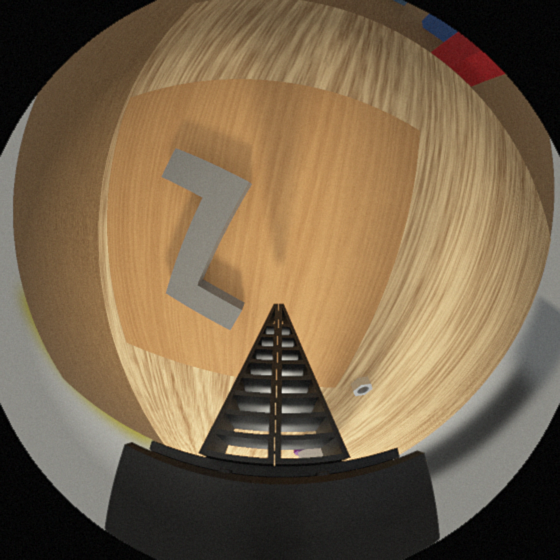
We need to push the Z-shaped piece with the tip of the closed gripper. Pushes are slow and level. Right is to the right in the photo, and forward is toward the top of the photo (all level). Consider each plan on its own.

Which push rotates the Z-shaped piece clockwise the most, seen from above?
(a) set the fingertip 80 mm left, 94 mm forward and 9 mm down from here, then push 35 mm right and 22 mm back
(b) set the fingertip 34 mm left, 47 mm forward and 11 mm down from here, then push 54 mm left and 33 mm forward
(a)
